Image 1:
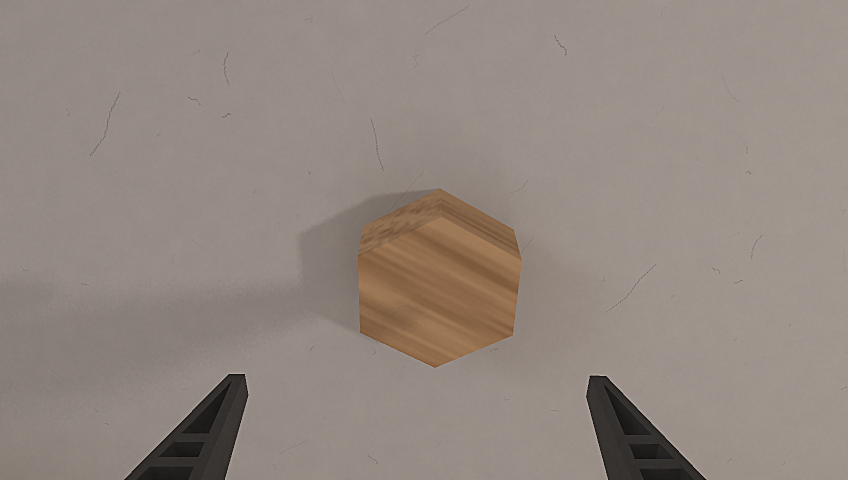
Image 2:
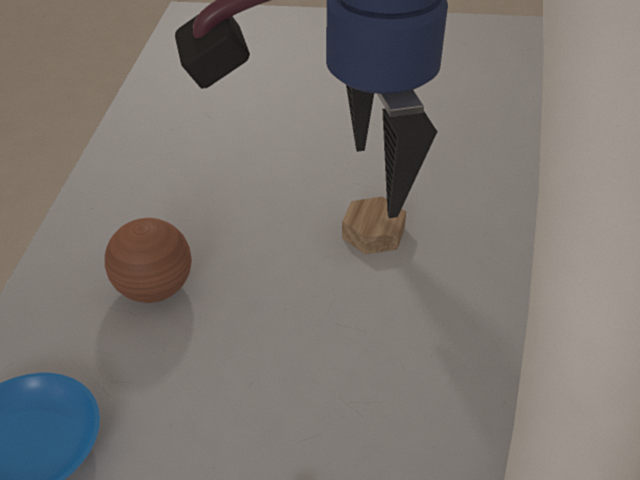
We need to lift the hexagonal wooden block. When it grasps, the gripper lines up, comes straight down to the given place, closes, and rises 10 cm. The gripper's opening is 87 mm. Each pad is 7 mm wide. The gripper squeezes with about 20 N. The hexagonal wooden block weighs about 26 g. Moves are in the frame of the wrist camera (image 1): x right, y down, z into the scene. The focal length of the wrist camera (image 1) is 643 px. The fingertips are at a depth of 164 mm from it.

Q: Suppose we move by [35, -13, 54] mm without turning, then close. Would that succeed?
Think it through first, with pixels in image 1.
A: Open fingertips: [394, 310] and [650, 311]
Their height above the table: 10 mm
Way in: a finger hits the hexagonal wooden block at [393, 336].
Answer: No.

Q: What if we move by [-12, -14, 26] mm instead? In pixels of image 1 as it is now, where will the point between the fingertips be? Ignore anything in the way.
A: [376, 317]

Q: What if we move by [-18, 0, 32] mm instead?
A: [360, 361]

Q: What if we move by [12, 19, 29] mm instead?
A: [459, 426]

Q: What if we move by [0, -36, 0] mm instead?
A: [417, 245]

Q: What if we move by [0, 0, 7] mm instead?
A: [417, 379]

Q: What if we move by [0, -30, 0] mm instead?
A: [417, 269]

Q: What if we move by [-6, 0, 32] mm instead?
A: [398, 361]

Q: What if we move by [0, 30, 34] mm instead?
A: [418, 457]
